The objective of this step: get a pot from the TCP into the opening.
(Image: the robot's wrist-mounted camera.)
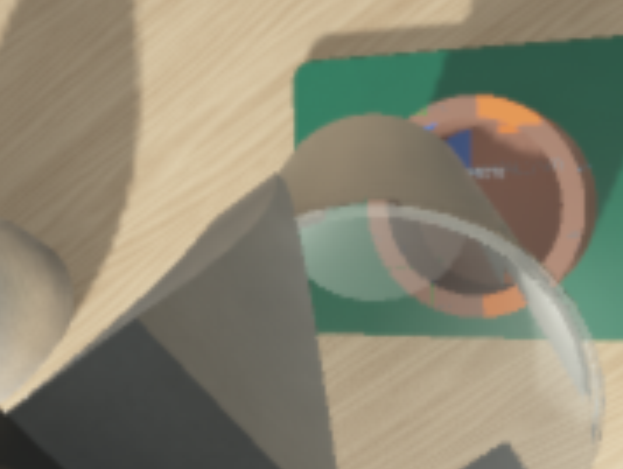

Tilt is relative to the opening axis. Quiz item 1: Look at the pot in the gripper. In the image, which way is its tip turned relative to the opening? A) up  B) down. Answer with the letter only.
A
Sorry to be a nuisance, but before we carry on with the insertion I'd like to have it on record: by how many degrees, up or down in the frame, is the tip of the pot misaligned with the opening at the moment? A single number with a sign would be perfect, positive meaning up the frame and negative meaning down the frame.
+20°
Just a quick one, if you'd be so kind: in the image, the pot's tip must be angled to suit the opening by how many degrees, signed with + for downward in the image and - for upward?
+20°
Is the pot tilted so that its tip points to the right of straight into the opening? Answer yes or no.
no
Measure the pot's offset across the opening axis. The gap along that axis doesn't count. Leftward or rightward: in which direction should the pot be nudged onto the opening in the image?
Rightward
